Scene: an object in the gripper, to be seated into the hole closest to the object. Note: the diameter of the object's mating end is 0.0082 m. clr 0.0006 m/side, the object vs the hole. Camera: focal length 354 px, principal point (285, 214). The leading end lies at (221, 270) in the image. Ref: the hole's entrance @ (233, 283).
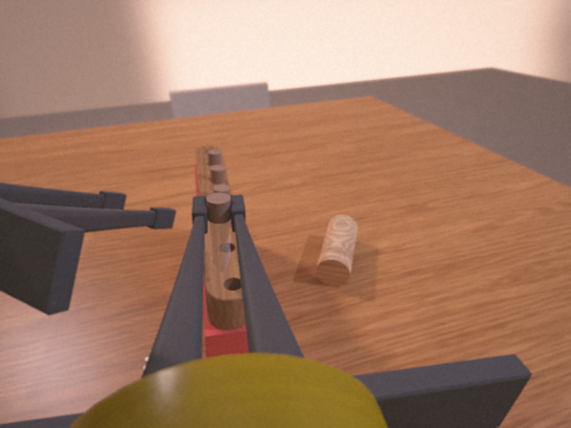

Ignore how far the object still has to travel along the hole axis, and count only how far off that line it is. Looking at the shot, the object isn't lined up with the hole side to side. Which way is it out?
Left
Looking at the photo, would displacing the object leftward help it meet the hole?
No
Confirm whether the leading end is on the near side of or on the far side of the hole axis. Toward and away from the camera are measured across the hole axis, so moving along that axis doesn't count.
Far side
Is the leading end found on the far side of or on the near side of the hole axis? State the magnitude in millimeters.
3 mm to the far side
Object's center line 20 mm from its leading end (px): (220, 234)
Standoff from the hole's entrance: 6 mm
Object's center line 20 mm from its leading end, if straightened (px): (221, 234)
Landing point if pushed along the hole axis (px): (221, 280)
